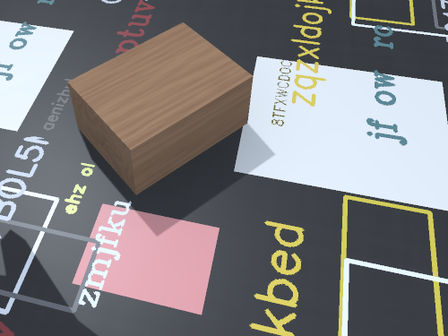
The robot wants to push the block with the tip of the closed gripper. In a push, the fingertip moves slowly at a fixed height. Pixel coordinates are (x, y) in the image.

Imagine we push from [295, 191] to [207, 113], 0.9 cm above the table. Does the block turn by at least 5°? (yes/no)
yes
